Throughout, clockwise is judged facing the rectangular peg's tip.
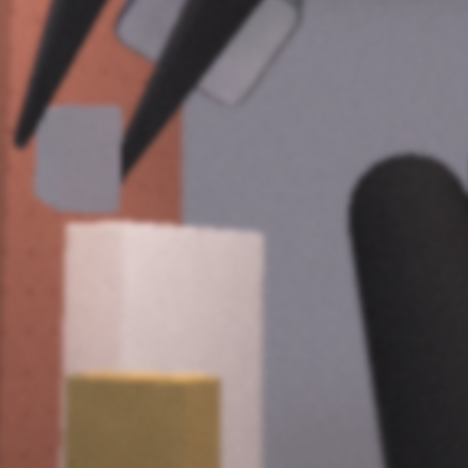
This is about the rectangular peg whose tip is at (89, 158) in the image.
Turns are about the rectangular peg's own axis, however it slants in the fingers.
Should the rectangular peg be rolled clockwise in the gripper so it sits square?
Yes

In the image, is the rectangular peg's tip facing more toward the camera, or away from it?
Toward
